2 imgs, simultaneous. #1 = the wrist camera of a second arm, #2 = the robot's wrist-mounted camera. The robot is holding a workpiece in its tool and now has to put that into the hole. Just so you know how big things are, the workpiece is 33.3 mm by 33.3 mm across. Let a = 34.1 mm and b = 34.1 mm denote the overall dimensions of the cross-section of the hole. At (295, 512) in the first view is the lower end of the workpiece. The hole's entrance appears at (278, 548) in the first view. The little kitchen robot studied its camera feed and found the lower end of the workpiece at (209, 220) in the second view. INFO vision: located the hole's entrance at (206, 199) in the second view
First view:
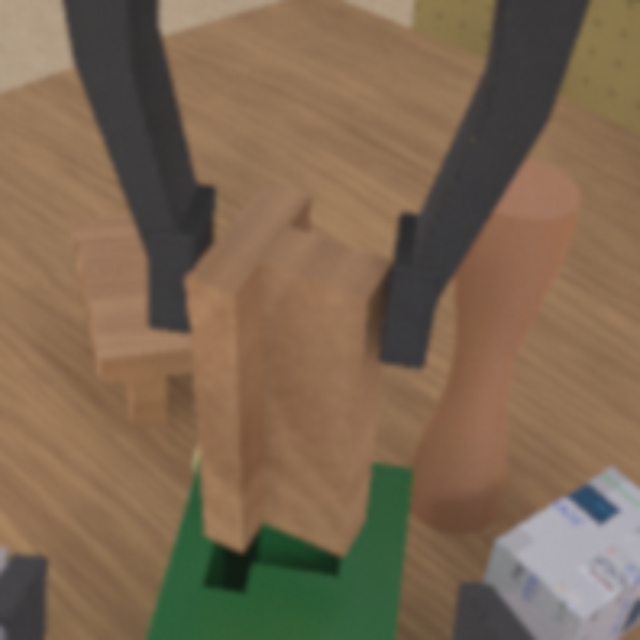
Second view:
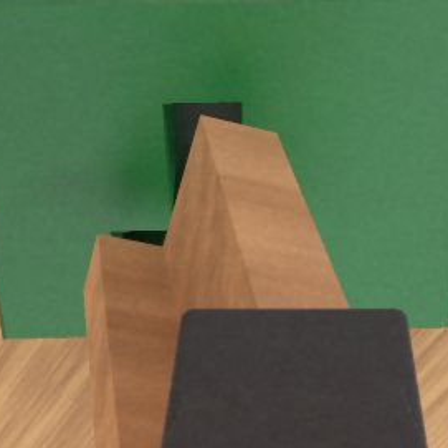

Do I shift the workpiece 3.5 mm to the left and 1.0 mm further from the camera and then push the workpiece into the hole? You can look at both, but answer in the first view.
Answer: No. Tilt the workpiece's rear end 2.3 deg to the right and 7.5 deg further from the camera, pivoting on its leading end. Roll it 18.1 deg anticlockwise, as seen from its rear end. Then make that move, and guide it straight in.
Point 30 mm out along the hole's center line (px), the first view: (285, 468)
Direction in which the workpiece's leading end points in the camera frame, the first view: [0.06, 0.61, 0.79]
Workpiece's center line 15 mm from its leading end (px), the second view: (221, 268)
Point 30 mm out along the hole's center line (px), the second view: (204, 286)
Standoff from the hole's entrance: 15.5 mm
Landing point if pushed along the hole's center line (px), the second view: (210, 179)
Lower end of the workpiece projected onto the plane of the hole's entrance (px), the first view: (290, 552)
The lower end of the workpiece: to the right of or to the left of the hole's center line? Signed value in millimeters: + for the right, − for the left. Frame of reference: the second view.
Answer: 0.5
